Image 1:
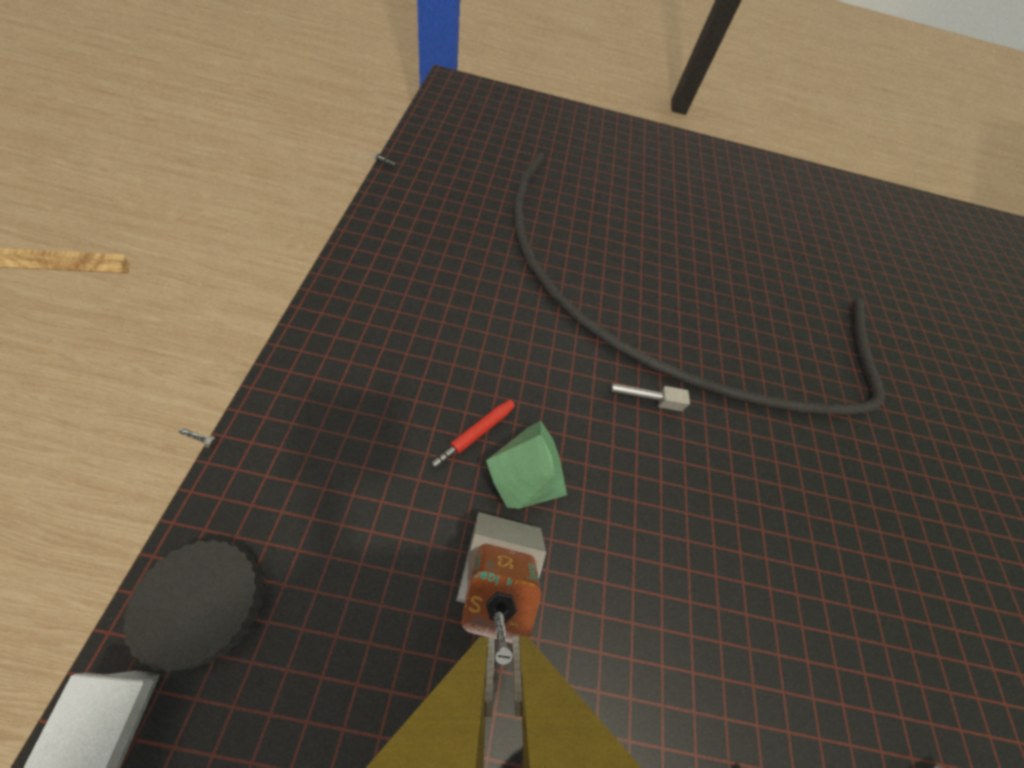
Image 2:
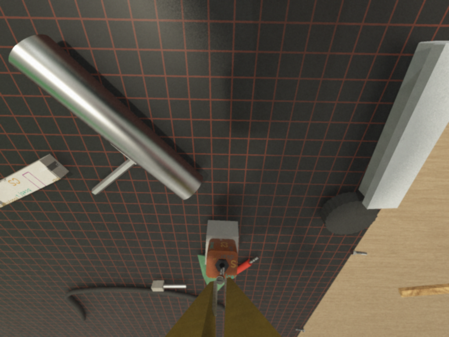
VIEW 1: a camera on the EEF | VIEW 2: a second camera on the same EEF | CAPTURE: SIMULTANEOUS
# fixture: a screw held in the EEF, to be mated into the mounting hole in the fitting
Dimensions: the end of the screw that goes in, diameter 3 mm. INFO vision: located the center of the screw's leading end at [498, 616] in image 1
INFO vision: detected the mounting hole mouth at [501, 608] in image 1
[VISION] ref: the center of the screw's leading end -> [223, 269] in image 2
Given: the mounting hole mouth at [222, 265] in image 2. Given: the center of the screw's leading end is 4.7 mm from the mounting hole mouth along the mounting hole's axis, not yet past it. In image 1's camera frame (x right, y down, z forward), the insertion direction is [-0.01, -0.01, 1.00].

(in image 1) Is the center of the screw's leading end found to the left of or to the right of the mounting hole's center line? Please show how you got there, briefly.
Leading end at [498, 616], mounting hole at [501, 608]
Gap along the axis ≈ 4.7 mm
Pushed straight in, it lands at [498, 608]
Its miss has a component of 2.3 px left
Scale that way ≈ 2.87 px/mm
Offset = 2.3 / 2.87 = 0.8 mm
=> Left
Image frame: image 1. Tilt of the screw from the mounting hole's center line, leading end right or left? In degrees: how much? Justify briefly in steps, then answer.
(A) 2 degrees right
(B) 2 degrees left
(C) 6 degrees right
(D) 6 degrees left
Leading end at [498, 616]
10 mm back along its center line: [501, 638]
If it were straight, that would be at [498, 634]
The difference has a component of 3.5 px right
At about 3.18 px/mm, that's 3.5 / 3.18 = 1.1 mm
Its tail end leans asin(1.1 / 10) = 6° that way, so its leading end points left
=> D
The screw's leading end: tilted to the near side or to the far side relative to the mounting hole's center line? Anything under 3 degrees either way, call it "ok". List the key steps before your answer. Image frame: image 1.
If it were straight, the screw would be seen about 30° from end-on
It's seen about 39° from end-on
Its tail end leans 39 - 30 = 9° to the far side, so its leading end points to the near side
=> Near side
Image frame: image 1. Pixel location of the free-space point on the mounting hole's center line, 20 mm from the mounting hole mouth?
[500, 646]
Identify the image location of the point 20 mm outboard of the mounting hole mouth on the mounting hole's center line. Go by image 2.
[222, 282]
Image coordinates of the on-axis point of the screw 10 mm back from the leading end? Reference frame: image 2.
[221, 275]
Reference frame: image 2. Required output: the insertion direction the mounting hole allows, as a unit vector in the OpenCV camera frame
[-0.01, -0.01, 1.00]
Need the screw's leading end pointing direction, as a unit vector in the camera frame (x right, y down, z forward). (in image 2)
[0.12, 0.11, 0.99]
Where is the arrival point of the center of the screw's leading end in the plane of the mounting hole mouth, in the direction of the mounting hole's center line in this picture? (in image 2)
[223, 266]
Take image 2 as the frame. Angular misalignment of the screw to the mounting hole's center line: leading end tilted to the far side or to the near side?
Far side
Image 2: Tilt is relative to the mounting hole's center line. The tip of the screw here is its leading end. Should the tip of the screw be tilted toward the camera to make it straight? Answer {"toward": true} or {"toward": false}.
{"toward": true}
